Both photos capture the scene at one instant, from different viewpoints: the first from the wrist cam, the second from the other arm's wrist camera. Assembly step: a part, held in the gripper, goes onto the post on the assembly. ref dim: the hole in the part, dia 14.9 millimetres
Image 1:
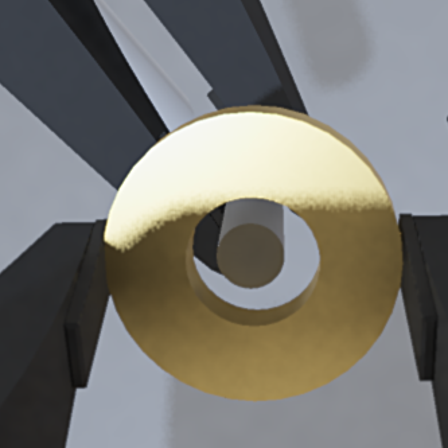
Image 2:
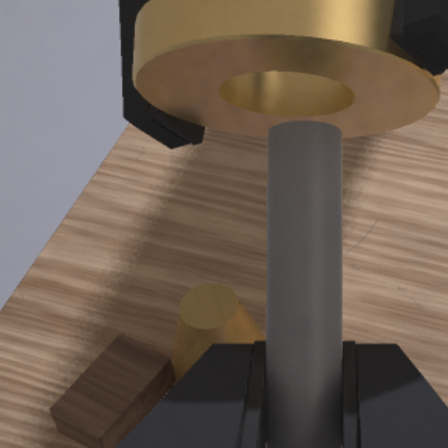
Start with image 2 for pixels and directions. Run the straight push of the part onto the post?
No. Swing the part's back end 2.3 deg left, pivoting on its leading end. Then slide it straight on.
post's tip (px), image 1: x=250, y=256
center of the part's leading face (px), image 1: x=256, y=248
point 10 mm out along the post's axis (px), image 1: x=248, y=280
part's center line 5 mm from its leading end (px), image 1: x=253, y=259
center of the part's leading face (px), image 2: x=287, y=95
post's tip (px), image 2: x=304, y=133
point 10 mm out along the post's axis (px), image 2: x=305, y=44
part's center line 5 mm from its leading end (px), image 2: x=289, y=50
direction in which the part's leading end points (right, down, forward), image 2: [-0.04, 1.00, -0.07]
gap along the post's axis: 3.9 mm
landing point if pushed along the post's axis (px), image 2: x=286, y=130
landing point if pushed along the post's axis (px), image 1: x=257, y=239

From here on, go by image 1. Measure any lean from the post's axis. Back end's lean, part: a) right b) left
b

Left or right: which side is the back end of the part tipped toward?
Left
